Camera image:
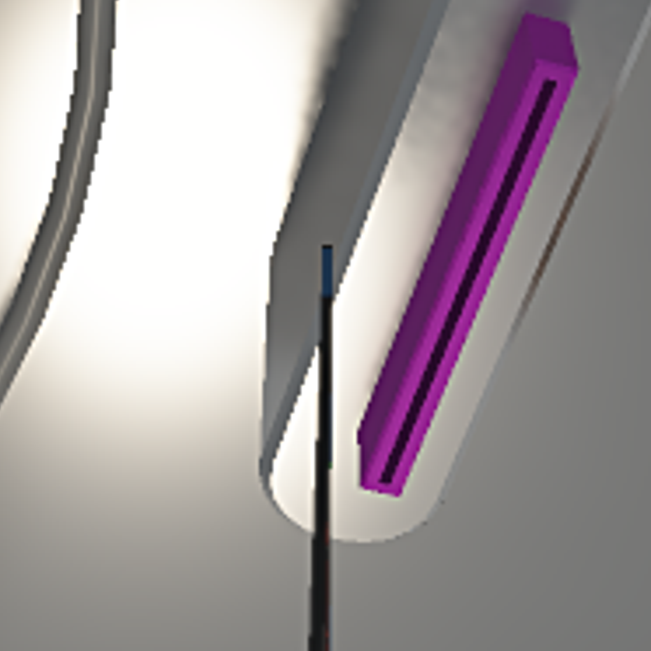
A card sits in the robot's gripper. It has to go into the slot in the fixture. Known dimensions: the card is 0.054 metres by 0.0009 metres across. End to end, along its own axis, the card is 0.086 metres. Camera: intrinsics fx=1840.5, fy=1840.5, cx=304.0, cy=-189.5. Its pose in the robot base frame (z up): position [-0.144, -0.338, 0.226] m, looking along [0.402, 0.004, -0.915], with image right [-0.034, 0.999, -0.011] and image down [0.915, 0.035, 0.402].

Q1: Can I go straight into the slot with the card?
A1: Not yet. Tilt the card's back end 12° further from the camera, pivoting on its tip. Turn it 17° clockwise, as seen from its back end. Shift the card 14.4 mm to the right. Then slide it straight in.
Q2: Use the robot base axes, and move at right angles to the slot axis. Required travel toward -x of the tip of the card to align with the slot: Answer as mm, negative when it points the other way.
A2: 1.4
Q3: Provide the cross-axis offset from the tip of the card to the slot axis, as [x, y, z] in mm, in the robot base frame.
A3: [-1.4, 14.3, 0.0]
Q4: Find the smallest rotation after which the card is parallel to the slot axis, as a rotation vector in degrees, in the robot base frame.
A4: [-1, 12, 0]
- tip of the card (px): (326, 526)
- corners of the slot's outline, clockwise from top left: (541, 86), (554, 89), (392, 479), (380, 476)
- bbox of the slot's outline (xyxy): [380, 86, 554, 479]
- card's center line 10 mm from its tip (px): (324, 595)
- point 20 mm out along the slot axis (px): (477, 428)
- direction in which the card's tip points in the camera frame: [0.03, -0.20, 0.98]
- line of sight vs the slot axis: 39°
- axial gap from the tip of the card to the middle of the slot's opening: 31.5 mm
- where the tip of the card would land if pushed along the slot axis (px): (326, 299)
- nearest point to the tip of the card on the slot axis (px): (487, 520)
